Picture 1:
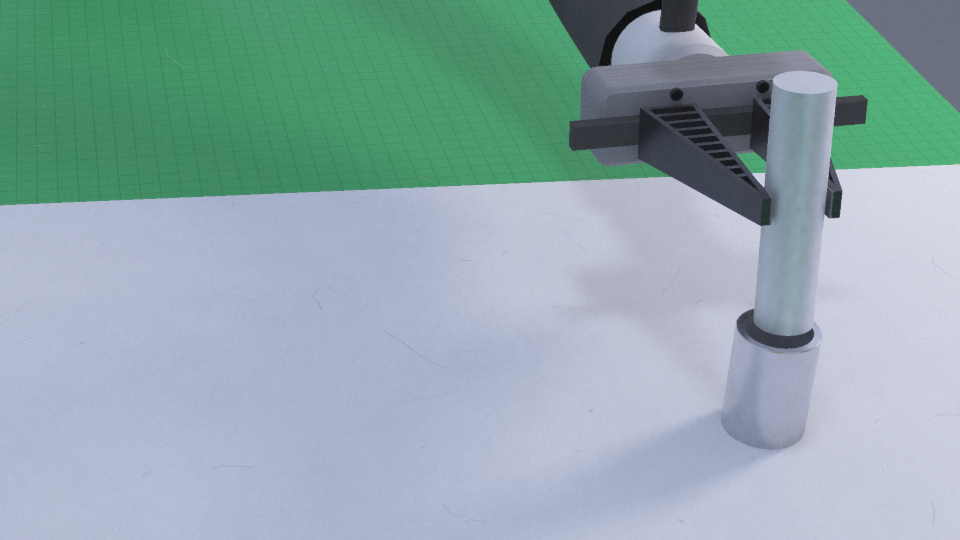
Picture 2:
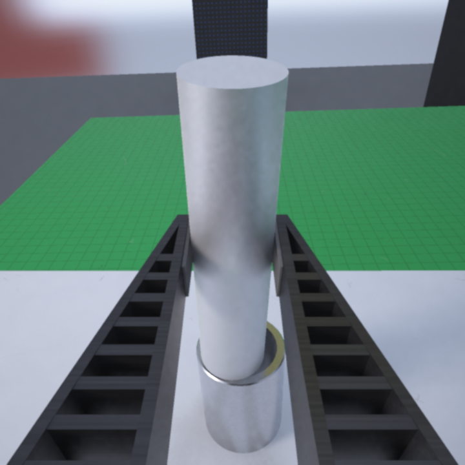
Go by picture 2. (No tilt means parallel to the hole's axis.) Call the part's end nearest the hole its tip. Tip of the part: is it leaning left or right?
Left.
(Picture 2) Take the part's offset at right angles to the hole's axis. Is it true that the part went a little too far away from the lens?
No
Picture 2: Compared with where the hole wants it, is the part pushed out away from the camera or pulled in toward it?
Pulled in
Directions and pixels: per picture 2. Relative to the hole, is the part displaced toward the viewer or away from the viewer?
Toward the viewer
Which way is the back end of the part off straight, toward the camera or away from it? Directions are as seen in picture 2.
Toward the camera, by 5°.
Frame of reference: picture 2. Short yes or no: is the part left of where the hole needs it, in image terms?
Yes
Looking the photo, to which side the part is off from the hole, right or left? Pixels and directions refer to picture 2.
Left
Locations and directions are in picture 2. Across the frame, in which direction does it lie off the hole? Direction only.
left
